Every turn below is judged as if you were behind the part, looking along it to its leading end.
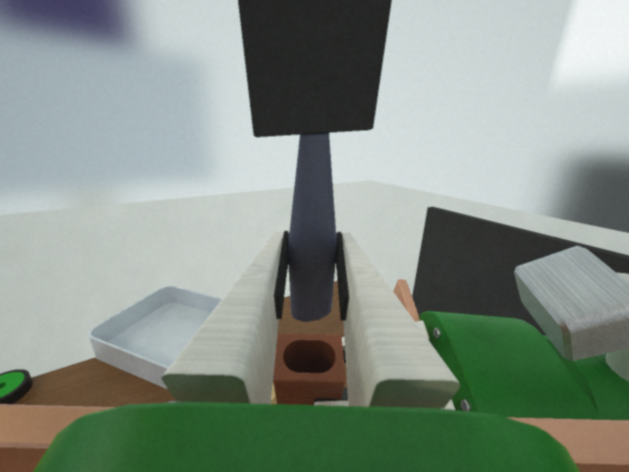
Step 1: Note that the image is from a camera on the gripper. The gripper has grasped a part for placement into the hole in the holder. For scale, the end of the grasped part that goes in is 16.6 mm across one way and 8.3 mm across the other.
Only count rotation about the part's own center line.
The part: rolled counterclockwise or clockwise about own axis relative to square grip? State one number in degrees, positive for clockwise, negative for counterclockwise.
-14
